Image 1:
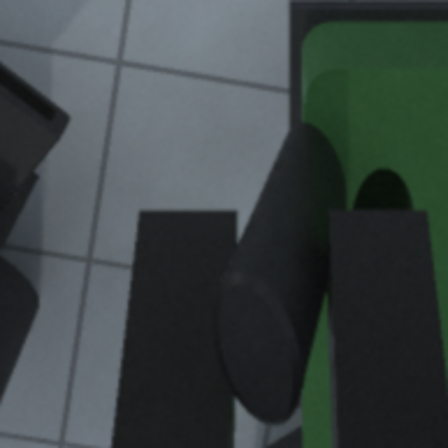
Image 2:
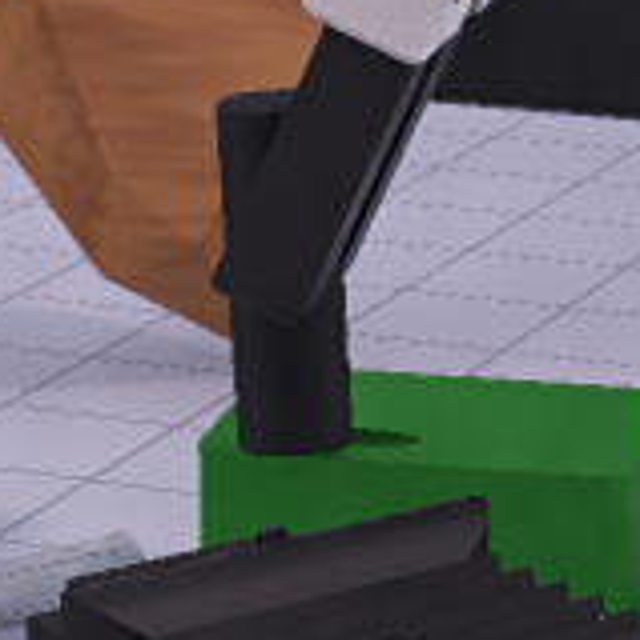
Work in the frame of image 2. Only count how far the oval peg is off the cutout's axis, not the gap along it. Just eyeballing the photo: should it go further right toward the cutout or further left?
It should go further right.
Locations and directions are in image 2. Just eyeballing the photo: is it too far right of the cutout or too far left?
It's too far left.
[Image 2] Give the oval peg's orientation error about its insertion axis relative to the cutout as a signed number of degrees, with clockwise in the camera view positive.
-14°
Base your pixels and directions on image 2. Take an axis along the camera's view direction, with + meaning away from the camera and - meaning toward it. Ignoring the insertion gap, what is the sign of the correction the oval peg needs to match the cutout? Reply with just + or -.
+
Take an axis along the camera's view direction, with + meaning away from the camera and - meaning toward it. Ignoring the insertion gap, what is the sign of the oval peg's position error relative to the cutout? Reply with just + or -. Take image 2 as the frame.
-
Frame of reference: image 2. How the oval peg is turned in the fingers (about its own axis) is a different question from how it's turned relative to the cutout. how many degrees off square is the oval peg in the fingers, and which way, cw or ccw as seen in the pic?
14° ccw
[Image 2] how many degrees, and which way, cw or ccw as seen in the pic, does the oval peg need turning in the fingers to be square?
14° cw
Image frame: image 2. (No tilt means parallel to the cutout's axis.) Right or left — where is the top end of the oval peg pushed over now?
It is pushed over to the left.
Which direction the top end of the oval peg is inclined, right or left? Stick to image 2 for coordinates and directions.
It is inclined to the left.
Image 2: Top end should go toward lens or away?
away
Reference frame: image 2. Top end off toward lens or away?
toward
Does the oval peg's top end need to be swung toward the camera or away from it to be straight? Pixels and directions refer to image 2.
The top end needs to be swung away from the camera.
